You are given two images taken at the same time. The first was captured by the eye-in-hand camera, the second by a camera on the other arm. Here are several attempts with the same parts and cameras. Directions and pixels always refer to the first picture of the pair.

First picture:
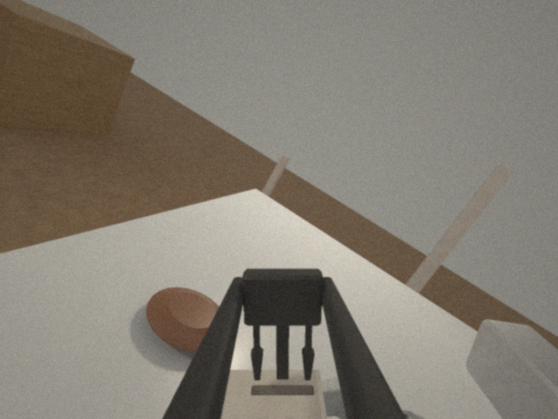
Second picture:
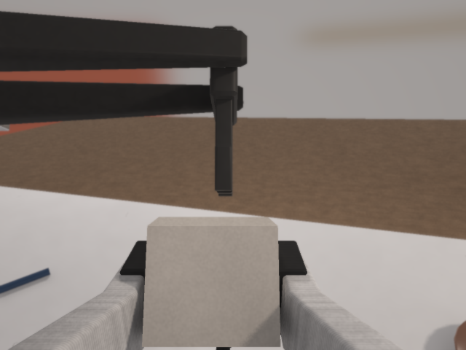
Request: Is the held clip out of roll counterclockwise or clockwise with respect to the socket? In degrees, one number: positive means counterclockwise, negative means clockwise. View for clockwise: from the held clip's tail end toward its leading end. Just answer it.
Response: 0

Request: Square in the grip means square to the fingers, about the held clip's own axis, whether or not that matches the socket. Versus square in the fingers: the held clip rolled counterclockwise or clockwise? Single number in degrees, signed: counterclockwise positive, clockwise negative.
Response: 0

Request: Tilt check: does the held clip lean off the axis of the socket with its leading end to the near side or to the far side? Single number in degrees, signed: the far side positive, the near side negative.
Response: 0
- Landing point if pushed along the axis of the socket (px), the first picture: [282, 390]

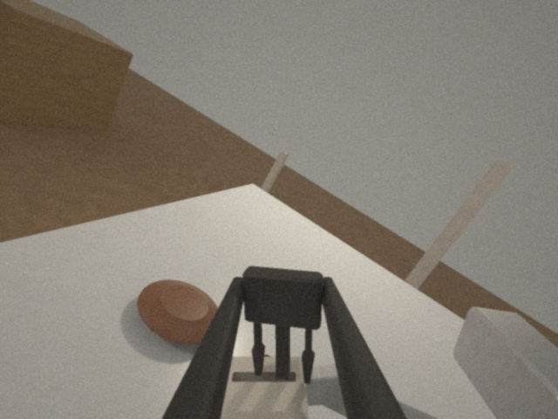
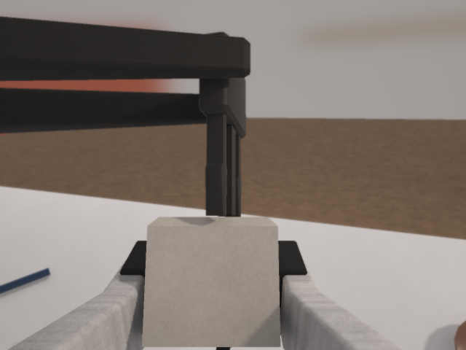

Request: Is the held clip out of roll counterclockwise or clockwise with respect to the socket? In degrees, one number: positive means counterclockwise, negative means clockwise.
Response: -12

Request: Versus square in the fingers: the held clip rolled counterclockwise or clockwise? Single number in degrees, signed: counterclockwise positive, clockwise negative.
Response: -12

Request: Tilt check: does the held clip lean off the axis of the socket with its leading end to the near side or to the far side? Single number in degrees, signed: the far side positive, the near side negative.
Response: 0
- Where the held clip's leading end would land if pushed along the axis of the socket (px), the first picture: [283, 375]
